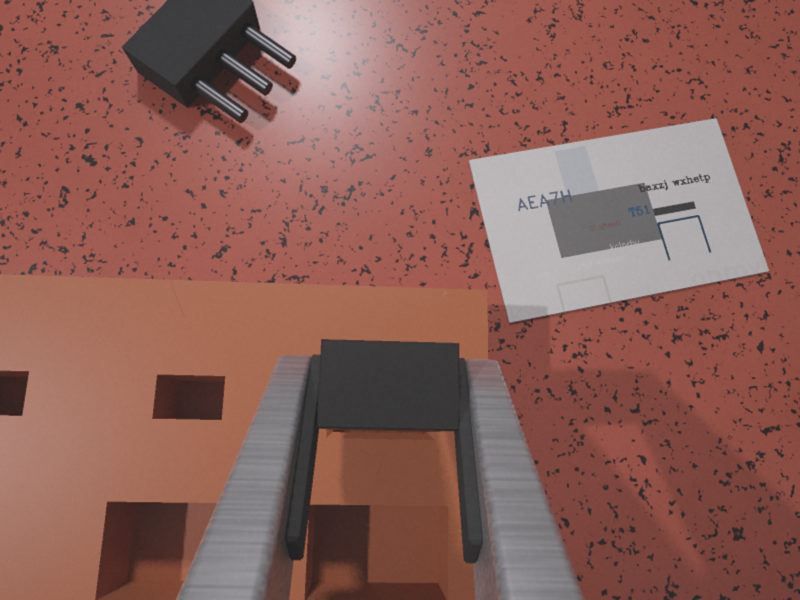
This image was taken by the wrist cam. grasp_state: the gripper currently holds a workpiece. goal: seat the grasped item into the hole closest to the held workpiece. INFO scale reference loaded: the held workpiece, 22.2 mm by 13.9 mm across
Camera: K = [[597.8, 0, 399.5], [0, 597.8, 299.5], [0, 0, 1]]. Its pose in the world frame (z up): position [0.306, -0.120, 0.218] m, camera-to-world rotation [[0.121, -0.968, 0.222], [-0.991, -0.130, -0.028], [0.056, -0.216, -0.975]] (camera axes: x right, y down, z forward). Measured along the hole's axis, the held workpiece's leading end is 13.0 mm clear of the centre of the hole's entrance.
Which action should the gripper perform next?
It's lined up and straight, so slide it straight in.

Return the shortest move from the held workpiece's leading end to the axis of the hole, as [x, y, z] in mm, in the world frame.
[0.1, -0.2, 0.0]

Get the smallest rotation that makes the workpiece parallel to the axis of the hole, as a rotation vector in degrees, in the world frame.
[0, 0, 0]

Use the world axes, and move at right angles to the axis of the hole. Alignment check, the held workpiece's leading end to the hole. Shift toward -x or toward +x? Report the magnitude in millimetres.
0 mm
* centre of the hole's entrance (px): (381, 401)
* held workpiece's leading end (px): (382, 398)
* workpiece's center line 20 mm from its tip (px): (385, 392)
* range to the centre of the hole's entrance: 14.8 cm
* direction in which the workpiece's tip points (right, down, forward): [-0.06, 0.22, 0.97]
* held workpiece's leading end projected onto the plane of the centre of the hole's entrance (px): (380, 401)
